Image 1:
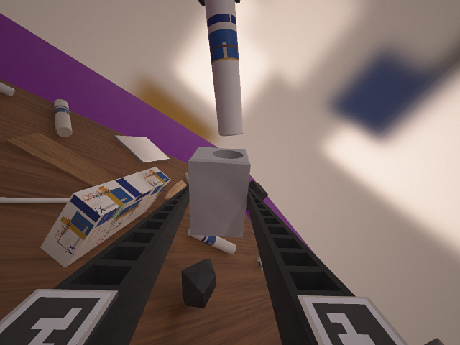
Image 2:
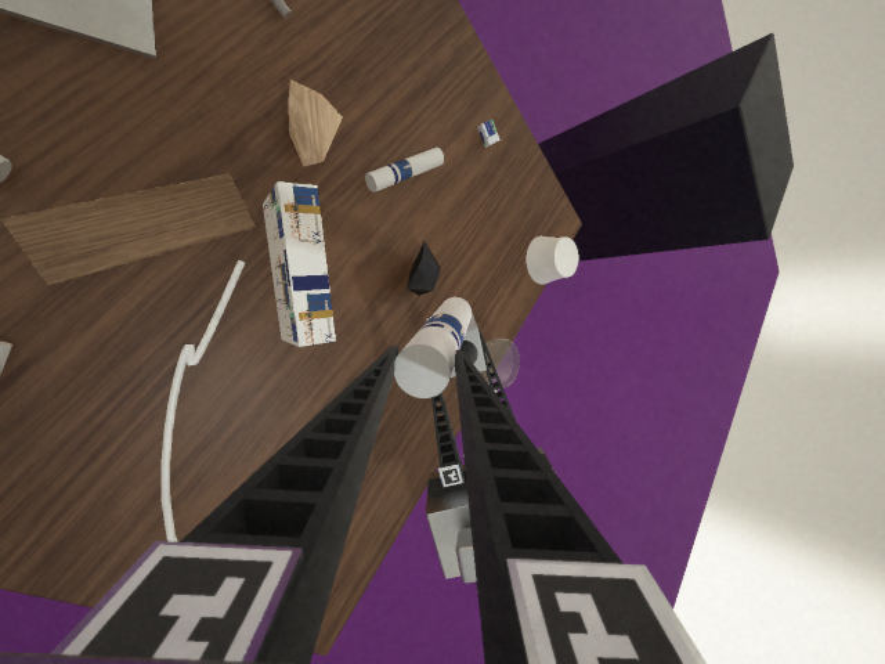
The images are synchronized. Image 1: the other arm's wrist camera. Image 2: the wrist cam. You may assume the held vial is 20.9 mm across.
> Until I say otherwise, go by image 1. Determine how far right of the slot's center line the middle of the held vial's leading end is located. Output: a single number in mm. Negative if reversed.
2
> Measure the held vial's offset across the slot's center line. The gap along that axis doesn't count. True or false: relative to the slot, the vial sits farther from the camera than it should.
True
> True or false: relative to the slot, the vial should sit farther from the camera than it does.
False
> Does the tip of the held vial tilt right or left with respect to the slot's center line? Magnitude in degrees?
Right, 9 degrees
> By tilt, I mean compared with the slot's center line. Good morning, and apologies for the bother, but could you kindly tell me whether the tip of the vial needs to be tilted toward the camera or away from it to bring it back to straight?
Away
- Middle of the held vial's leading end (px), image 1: [231, 134]
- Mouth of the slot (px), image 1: [227, 154]
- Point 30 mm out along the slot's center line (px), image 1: [230, 108]
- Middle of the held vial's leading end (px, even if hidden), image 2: [455, 312]
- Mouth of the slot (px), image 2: [462, 354]
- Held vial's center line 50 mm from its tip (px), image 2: [444, 332]
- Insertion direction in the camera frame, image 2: [-0.01, -0.28, 0.96]
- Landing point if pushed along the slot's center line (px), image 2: [455, 309]
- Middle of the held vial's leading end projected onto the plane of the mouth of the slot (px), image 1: [230, 144]
